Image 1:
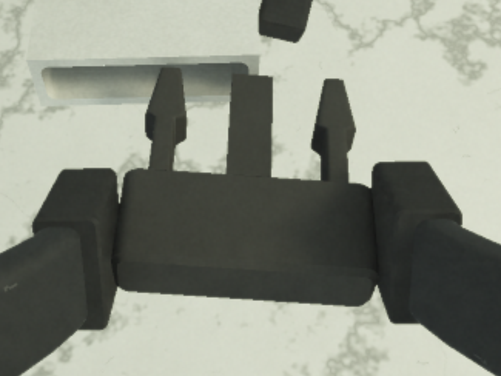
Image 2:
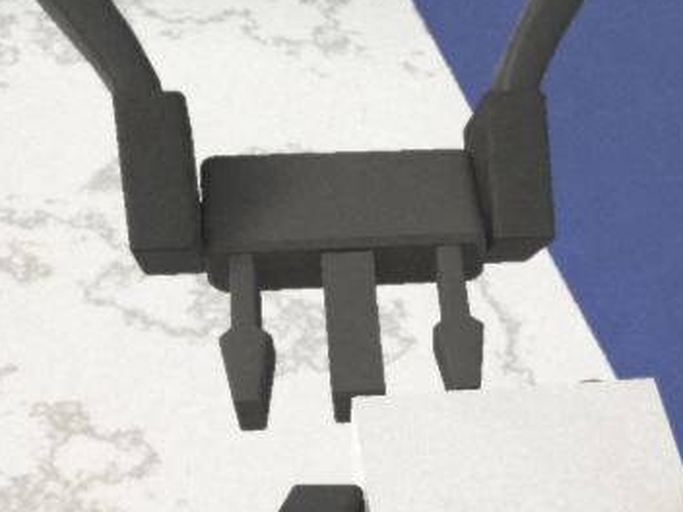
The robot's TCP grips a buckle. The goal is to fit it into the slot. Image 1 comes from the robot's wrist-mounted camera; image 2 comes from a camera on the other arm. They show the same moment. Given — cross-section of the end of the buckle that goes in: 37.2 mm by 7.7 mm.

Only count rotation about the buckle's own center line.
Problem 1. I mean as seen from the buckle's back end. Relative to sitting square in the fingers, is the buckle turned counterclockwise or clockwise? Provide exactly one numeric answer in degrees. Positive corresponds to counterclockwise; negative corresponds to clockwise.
-4
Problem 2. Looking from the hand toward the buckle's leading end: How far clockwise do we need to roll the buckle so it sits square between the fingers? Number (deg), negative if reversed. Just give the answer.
-4
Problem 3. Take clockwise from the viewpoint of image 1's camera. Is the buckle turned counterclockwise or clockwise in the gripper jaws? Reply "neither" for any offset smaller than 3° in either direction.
clockwise
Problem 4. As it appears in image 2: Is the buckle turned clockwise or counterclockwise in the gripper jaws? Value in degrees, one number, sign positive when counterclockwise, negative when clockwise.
4
